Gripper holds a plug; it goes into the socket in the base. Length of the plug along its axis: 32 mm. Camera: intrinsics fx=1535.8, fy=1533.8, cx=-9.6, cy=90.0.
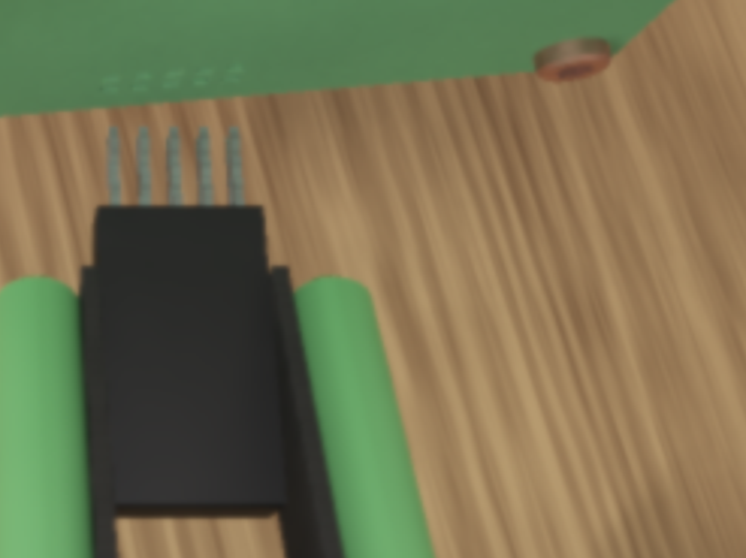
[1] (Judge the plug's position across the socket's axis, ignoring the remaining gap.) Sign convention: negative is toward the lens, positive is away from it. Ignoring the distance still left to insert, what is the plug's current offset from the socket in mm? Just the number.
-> 6.1
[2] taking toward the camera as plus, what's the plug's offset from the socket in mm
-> -6.1 mm
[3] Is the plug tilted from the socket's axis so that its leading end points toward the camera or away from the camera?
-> away
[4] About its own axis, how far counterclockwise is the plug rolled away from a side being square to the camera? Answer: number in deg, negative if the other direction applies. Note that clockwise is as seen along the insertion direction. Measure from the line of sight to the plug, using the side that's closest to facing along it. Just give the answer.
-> -7
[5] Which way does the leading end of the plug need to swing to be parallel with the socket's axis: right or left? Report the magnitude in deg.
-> left, 5 degrees
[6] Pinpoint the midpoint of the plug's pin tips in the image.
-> x=171, y=133
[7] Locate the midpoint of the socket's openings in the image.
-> x=172, y=78
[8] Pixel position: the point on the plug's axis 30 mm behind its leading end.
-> x=189, y=492
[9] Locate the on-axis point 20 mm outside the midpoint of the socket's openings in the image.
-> x=205, y=319
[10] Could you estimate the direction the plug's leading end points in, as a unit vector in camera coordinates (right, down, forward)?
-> [0.00, -0.92, 0.40]
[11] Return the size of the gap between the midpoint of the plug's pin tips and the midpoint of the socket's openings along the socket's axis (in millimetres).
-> 2.8 mm
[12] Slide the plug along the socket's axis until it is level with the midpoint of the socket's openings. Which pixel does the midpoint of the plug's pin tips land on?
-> x=167, y=102
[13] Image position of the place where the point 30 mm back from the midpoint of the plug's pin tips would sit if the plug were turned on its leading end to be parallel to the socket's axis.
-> x=221, y=494
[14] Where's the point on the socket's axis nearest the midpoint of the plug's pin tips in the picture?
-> x=176, y=110
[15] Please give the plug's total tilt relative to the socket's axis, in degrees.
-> 7 degrees
